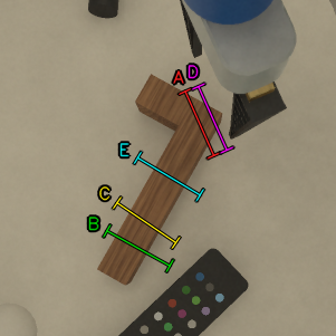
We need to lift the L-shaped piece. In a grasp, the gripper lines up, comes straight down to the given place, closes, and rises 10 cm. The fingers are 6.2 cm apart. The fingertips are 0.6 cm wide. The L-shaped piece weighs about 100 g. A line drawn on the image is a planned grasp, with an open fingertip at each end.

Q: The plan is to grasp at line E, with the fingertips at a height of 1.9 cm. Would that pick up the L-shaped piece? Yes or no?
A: Yes
